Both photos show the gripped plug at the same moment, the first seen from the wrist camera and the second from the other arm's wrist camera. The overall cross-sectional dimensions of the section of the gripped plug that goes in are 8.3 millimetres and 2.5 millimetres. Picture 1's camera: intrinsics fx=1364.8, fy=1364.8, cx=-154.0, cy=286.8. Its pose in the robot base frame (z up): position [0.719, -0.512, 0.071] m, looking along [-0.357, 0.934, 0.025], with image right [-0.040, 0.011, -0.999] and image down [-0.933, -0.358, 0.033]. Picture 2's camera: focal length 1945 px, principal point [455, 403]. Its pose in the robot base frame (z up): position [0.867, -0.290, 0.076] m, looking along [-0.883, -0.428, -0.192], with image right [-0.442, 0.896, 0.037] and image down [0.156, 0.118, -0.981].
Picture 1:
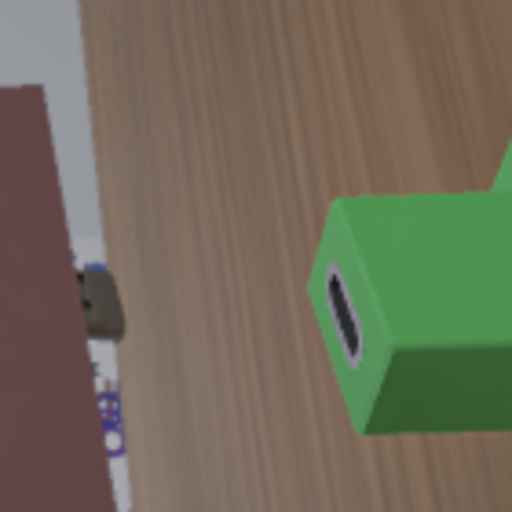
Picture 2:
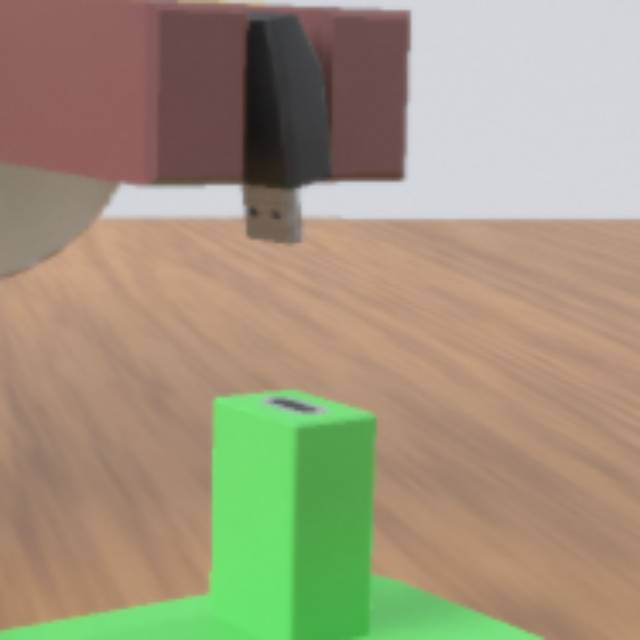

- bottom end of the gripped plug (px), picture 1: [116, 306]
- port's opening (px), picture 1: [344, 314]
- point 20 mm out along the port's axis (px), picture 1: [107, 322]
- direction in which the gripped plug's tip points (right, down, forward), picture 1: [0.99, 0.10, 0.08]
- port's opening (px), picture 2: [294, 405]
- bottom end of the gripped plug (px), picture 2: [275, 239]
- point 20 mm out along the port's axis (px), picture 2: [297, 235]
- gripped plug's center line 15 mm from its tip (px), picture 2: [261, 109]
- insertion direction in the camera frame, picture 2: [-0.04, 0.98, 0.19]
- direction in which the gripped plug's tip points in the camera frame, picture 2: [0.08, 0.95, 0.31]
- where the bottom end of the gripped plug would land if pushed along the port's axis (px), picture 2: [272, 406]
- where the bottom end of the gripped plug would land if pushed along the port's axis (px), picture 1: [352, 299]
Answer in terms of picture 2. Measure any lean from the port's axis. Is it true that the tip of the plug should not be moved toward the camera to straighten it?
No
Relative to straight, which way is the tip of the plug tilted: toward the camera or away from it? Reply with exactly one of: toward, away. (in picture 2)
away
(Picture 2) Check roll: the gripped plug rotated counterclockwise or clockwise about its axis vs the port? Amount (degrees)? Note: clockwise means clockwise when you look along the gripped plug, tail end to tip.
10° counterclockwise
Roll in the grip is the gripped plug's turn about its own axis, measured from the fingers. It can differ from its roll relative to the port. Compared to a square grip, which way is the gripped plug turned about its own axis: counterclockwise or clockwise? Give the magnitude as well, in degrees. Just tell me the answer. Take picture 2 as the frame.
10° counterclockwise
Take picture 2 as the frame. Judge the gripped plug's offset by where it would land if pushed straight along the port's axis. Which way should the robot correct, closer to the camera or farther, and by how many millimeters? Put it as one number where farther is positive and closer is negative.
+0.9 mm
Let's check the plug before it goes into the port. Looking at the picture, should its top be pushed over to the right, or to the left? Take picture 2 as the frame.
Right
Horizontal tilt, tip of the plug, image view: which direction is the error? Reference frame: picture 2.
Right
